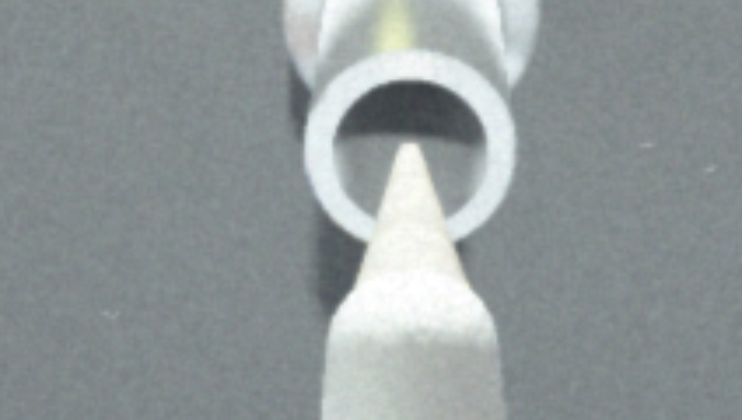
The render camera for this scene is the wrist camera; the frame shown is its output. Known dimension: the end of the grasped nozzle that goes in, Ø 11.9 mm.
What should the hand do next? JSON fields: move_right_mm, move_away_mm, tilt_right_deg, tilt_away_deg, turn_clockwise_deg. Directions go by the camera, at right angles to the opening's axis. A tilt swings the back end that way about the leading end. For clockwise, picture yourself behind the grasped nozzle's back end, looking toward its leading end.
{"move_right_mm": 0.1, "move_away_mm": 0.8, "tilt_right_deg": 0, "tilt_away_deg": 0, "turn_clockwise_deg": 0}
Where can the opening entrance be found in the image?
(410, 154)
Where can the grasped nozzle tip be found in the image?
(409, 153)
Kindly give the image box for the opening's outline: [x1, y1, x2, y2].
[331, 78, 489, 227]
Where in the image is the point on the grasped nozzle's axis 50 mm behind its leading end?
(412, 365)
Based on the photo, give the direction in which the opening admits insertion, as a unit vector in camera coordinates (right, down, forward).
[-0.01, -0.45, 0.90]
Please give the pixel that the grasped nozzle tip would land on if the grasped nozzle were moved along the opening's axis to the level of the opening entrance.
(409, 147)
